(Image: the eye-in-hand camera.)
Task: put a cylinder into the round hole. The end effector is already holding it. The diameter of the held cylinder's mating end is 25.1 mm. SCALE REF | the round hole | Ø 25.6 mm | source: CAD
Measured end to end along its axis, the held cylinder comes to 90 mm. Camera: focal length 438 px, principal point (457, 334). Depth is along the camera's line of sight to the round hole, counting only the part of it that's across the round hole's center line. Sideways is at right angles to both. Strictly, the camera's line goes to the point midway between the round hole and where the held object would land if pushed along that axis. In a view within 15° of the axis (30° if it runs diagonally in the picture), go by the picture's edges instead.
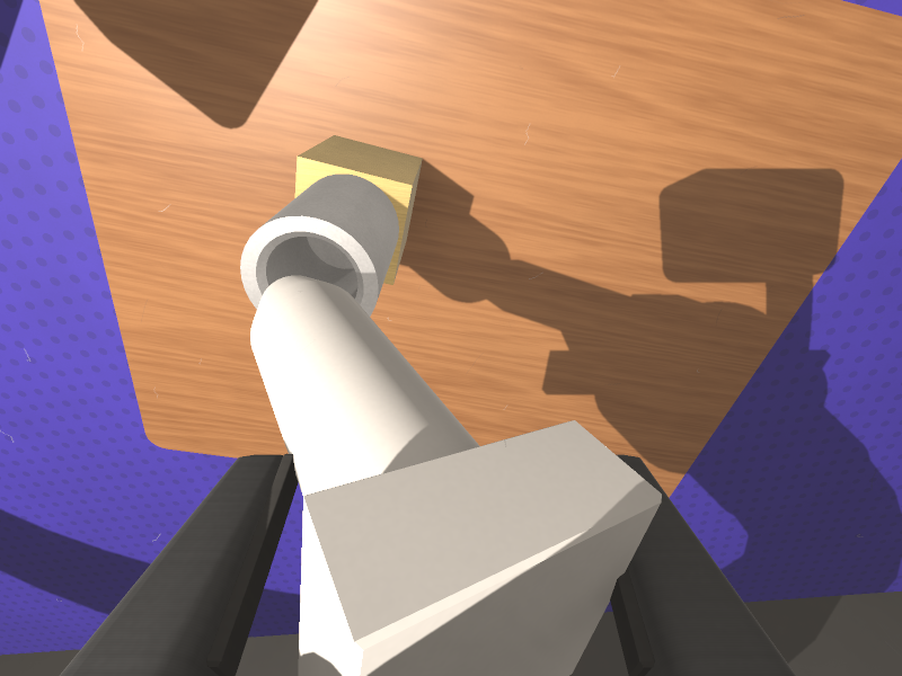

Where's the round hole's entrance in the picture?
(310, 283)
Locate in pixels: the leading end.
(294, 305)
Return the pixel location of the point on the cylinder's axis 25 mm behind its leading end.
(322, 354)
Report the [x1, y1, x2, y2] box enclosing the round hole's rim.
[263, 239, 356, 322]
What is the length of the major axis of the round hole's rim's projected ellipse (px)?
97
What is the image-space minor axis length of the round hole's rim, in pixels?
79
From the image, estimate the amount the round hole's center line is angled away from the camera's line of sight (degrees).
31
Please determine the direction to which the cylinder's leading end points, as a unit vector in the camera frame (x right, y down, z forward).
[-0.51, -0.46, 0.73]
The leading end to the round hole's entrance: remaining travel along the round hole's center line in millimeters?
13.5 mm
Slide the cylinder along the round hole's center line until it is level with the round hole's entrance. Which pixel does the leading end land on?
(310, 283)
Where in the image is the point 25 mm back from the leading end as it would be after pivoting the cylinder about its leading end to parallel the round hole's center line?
(255, 363)
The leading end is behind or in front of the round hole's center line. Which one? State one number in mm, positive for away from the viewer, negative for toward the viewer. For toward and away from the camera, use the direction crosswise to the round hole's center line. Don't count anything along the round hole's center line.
0.1
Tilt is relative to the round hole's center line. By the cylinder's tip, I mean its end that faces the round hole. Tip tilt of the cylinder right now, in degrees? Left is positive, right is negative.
+24°
